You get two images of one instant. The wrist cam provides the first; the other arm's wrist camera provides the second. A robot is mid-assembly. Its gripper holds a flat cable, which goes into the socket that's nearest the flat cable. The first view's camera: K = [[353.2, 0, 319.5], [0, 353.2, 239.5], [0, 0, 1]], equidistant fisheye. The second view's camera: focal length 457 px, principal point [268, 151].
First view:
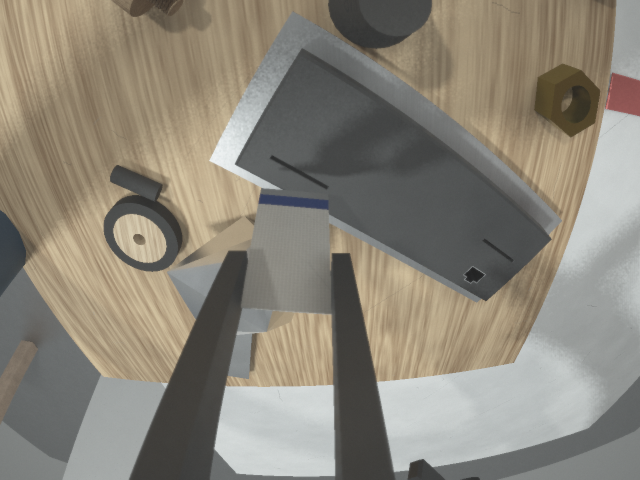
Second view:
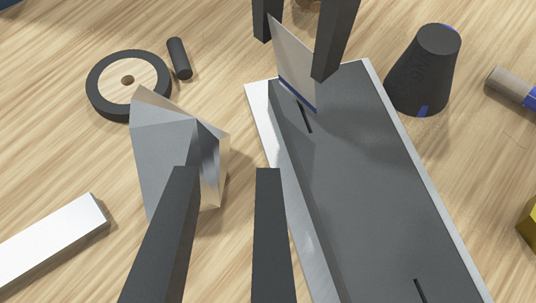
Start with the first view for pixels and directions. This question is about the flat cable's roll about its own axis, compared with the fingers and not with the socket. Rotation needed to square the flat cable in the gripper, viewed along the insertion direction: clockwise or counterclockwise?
Counterclockwise
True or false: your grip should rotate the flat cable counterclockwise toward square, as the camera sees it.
True
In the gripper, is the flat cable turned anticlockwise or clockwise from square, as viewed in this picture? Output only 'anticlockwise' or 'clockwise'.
clockwise
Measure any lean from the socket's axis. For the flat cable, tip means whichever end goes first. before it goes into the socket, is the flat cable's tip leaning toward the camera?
yes
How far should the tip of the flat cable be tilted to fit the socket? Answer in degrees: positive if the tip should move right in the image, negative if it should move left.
+2°
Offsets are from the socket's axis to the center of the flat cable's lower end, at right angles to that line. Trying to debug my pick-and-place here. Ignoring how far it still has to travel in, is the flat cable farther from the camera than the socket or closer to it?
Farther
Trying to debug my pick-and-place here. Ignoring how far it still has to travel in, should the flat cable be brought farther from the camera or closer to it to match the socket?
Closer
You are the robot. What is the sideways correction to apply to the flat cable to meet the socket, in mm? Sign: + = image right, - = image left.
+1.3 mm
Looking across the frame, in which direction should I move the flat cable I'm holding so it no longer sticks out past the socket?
To the right.
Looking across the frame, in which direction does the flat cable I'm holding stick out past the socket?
To the left.
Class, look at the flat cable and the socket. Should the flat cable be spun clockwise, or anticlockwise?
clockwise
